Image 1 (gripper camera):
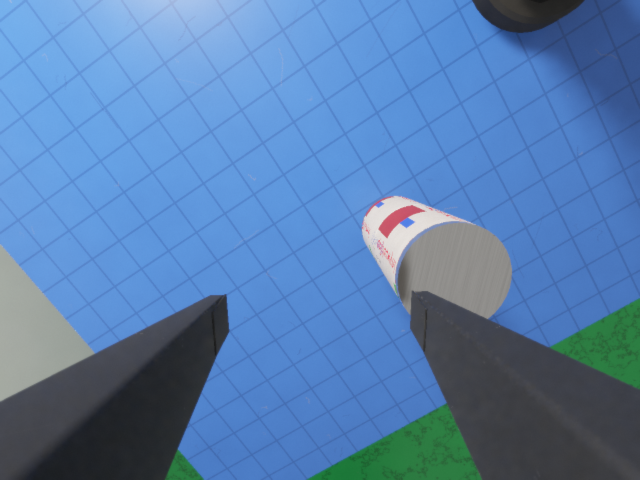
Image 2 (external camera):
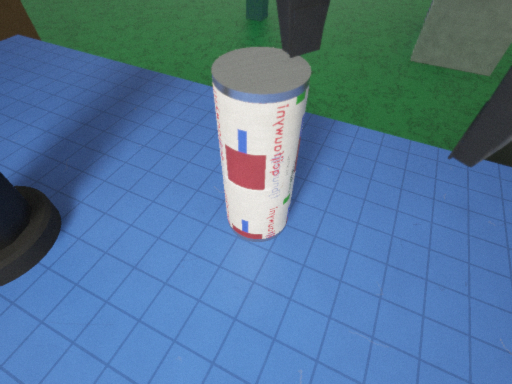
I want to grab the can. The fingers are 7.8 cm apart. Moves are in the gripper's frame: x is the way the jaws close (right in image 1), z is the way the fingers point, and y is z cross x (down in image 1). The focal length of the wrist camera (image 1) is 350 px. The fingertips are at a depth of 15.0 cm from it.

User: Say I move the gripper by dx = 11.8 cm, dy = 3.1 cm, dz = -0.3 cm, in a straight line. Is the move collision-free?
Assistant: Yes
